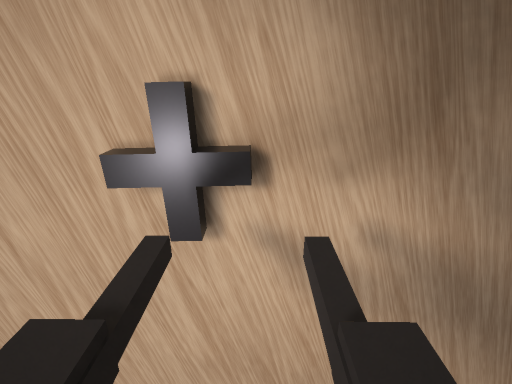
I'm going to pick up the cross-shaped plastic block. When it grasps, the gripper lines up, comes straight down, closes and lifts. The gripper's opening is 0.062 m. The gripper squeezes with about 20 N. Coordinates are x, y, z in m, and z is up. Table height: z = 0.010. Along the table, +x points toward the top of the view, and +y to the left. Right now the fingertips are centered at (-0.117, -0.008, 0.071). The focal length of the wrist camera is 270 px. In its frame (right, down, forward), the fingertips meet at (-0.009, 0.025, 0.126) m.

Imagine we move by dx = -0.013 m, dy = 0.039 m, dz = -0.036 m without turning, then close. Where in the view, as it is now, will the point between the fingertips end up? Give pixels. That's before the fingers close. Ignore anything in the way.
(178, 230)

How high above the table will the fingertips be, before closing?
0.024 m

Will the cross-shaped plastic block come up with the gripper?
No.

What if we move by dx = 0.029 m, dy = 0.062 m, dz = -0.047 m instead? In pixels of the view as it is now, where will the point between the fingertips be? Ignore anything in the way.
(136, 158)

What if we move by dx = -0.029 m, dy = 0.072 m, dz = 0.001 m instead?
(96, 295)

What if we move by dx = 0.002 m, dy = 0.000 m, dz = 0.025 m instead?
(232, 278)

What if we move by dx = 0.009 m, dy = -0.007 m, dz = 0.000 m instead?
(252, 228)

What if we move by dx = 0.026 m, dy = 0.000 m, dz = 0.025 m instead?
(230, 221)

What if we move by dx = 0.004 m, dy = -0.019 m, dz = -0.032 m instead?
(275, 208)
